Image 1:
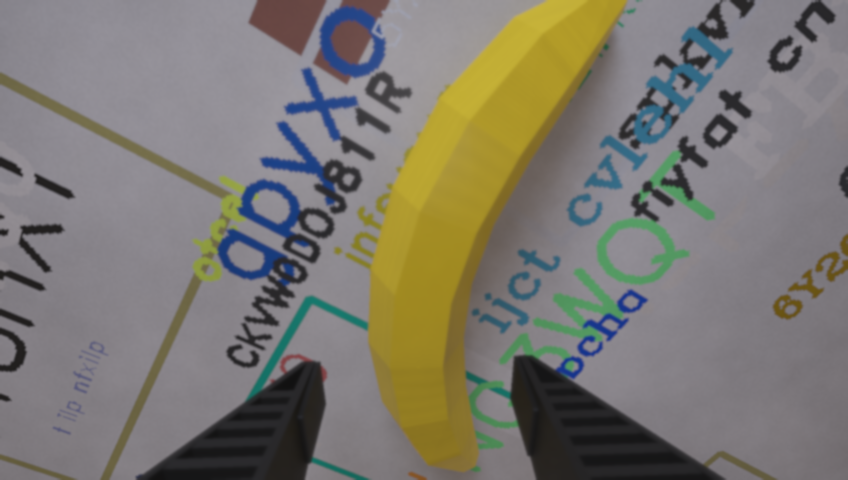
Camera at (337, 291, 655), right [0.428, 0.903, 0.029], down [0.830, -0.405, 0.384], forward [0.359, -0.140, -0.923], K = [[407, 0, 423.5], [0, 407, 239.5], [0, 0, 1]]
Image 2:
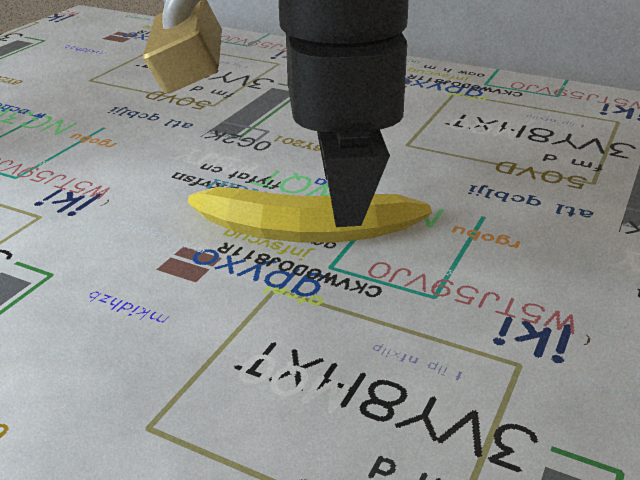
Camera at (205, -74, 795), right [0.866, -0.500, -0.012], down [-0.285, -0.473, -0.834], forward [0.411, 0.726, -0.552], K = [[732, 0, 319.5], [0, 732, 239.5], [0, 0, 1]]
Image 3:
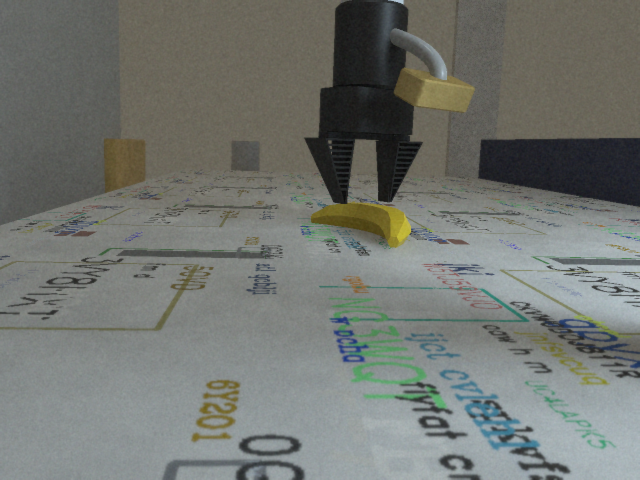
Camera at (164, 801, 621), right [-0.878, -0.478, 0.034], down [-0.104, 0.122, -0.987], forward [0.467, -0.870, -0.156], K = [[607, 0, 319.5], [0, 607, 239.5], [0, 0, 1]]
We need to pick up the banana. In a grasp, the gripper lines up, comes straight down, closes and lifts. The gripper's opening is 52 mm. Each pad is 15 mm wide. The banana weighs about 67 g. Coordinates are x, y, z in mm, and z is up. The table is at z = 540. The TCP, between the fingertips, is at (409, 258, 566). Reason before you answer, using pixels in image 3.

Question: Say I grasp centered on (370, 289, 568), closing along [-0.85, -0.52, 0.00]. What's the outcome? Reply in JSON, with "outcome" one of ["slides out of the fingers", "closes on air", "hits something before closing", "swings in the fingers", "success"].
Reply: Open fingertips: (359, 204) and (416, 206)
Their height above the table: 28 mm
Way in: clear.
Between the pads: nothing. They close 3 mm short of it.
Answer: {"outcome": "closes on air"}
